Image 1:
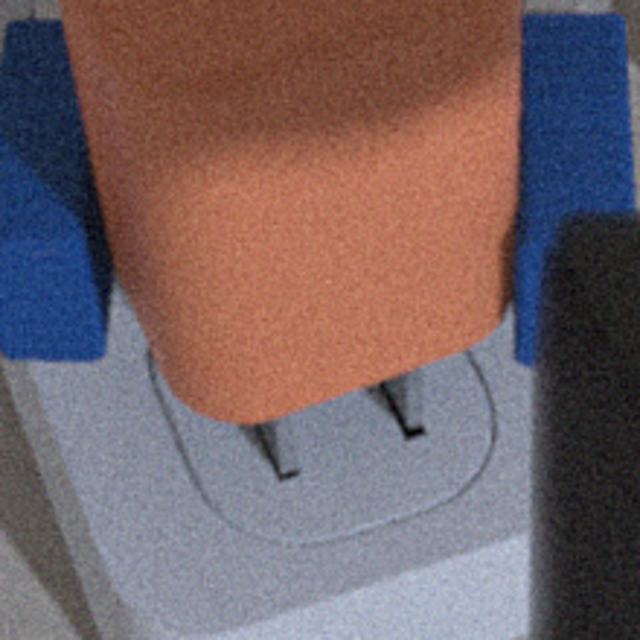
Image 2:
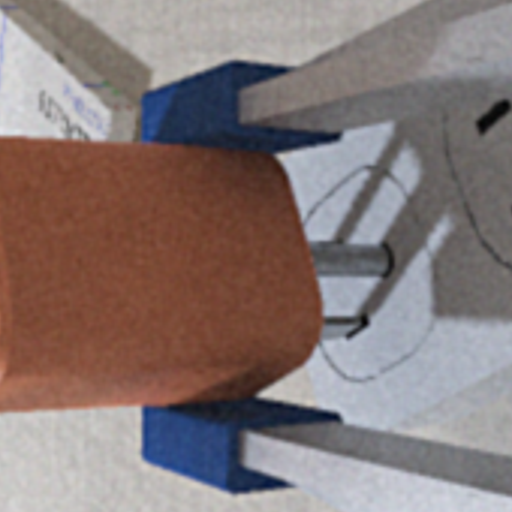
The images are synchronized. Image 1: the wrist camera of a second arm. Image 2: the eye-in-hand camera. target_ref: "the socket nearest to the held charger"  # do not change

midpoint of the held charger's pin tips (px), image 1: [319, 381]
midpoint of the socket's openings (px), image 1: [319, 383]
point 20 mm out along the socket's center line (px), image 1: [327, 262]
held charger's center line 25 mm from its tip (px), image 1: [304, 224]
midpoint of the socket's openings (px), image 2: [361, 276]
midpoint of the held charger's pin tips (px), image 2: [358, 276]
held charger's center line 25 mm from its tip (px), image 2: [221, 276]
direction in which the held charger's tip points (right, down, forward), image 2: [0.94, 0.00, 0.35]
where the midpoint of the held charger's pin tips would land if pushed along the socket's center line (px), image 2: [361, 276]
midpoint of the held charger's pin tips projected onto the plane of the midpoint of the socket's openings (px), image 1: [319, 384]
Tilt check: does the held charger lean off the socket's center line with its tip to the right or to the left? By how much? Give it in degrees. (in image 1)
5° right
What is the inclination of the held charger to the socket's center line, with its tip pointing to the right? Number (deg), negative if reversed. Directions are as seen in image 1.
5
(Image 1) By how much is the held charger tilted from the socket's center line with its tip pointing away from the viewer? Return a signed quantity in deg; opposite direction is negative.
0
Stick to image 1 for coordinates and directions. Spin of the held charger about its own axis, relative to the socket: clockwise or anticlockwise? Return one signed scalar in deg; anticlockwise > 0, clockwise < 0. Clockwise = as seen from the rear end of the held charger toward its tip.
0
